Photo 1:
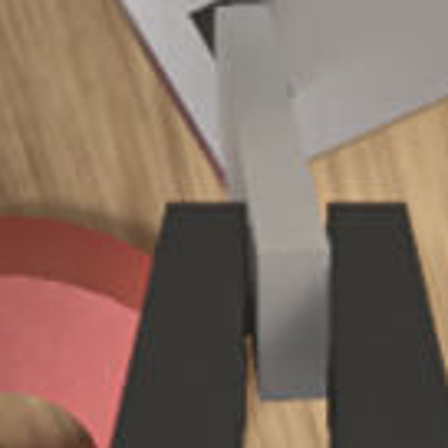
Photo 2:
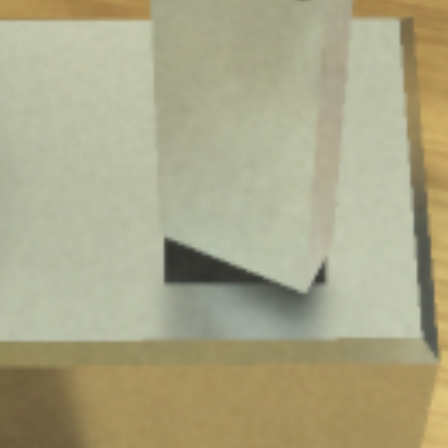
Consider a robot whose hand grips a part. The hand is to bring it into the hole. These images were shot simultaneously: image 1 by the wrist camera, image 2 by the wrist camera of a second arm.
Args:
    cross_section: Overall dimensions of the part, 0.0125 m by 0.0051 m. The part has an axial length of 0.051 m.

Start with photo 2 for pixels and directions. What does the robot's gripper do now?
Tilt the part's back end 4° towards the camera, pivoting on its tip. Roll it 27° counterclockwise, as seen from its back end. Then slide it straight in.
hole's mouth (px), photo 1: (241, 55)
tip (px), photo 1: (241, 64)
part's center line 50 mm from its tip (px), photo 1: (292, 323)
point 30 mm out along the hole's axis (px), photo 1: (246, 198)
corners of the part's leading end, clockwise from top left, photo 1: (215, 6), (267, 4), (267, 121), (217, 123)
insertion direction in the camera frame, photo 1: [-0.04, -0.44, 0.90]
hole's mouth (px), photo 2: (244, 254)
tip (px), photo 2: (246, 239)
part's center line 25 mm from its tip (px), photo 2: (250, 26)
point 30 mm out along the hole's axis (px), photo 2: (253, 22)
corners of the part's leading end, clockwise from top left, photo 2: (188, 187), (332, 244), (305, 293), (159, 234)
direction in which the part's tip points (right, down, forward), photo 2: [-0.01, 0.56, 0.83]
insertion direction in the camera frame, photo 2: [-0.02, 0.50, 0.86]
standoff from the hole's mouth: 2.3 mm
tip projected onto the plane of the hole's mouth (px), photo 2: (245, 254)
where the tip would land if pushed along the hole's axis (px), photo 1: (241, 55)
